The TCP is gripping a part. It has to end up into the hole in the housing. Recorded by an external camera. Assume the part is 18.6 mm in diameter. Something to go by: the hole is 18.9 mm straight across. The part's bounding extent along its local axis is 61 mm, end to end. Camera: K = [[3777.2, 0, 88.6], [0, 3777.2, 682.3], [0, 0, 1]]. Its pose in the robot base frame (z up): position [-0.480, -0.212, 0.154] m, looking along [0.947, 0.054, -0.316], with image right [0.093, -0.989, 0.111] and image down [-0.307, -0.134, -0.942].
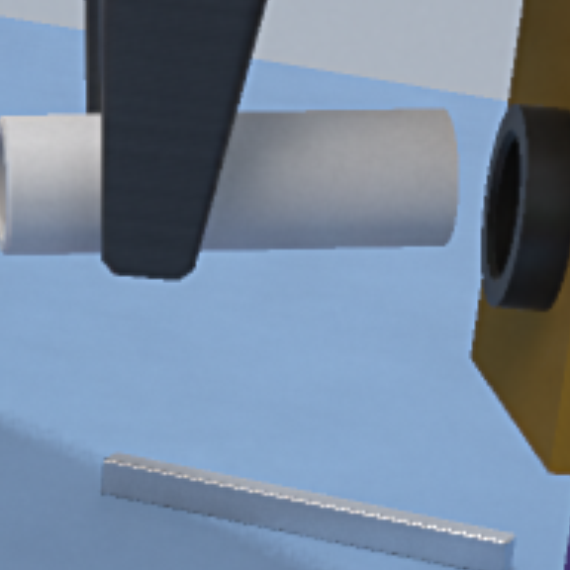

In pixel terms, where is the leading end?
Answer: [442, 177]

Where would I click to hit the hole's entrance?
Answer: [503, 205]

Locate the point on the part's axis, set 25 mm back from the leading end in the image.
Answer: [261, 181]

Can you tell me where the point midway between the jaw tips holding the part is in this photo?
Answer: [138, 256]

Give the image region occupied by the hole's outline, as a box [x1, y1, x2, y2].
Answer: [487, 136, 519, 274]

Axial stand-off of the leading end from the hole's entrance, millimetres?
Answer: 9 mm

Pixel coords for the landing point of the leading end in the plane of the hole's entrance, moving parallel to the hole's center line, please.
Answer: [508, 183]

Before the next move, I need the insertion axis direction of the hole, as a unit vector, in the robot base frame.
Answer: [0.16, -0.99, 0.00]

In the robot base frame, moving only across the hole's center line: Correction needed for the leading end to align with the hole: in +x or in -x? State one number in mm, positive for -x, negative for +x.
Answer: -1

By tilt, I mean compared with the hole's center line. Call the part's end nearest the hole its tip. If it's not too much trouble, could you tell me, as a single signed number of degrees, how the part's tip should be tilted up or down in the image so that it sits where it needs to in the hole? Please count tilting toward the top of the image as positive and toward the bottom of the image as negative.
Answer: -6°

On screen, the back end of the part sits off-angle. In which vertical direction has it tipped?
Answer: Down

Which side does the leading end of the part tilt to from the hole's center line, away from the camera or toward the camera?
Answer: Away

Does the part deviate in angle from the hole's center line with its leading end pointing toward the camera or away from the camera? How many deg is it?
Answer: Away, 3 degrees

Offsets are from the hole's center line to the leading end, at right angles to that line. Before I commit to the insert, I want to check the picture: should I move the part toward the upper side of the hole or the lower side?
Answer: Move it toward the lower side in the picture.

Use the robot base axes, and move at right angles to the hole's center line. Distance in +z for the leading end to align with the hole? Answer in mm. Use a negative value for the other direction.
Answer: -3
